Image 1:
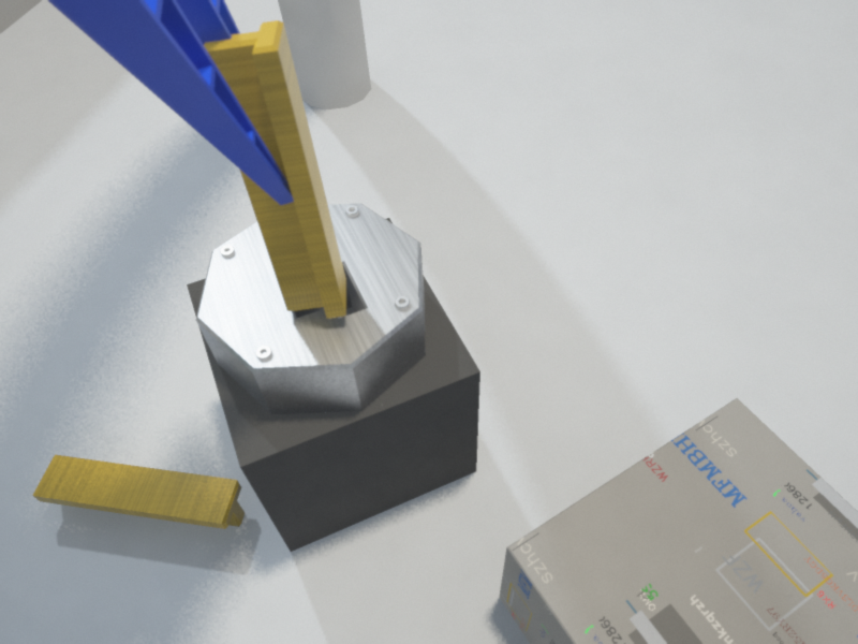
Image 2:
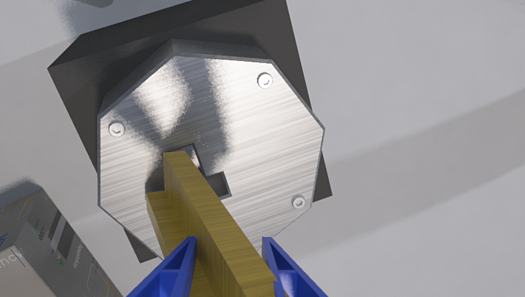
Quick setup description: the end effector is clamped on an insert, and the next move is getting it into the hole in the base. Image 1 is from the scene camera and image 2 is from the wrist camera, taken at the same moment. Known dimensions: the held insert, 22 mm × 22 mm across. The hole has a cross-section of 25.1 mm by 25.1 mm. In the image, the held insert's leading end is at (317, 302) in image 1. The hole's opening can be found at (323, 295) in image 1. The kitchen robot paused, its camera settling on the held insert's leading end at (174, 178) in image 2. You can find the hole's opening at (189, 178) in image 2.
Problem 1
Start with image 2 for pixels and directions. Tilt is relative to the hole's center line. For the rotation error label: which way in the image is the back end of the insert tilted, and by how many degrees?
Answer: Right, 10.0°
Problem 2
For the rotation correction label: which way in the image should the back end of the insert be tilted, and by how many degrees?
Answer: Left, 10.0°
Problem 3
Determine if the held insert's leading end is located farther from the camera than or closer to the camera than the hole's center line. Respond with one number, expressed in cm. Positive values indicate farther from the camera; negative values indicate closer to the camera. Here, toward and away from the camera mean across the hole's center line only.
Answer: -0.22
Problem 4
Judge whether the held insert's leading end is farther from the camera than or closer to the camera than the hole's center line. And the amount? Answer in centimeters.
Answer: closer, 0.22 cm
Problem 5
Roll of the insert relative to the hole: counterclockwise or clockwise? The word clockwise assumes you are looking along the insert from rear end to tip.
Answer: clockwise
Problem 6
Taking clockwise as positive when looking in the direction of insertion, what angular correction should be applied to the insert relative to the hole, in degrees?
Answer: -17.8°
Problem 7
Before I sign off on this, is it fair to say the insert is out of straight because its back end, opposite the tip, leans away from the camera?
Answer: No
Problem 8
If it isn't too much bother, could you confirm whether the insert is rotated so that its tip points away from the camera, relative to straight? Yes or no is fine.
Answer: Yes
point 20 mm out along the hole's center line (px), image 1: (314, 259)
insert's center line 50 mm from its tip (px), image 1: (284, 187)
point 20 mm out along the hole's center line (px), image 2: (192, 203)
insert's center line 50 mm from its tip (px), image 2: (210, 242)
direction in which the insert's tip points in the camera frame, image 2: [-0.37, -0.31, 0.88]
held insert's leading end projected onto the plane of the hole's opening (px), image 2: (174, 175)
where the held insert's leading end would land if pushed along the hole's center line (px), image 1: (318, 307)
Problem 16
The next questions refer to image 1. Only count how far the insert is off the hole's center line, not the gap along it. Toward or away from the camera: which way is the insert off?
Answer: Toward the camera
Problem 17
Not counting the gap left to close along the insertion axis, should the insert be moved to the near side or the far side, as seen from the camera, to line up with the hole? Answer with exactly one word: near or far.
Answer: far
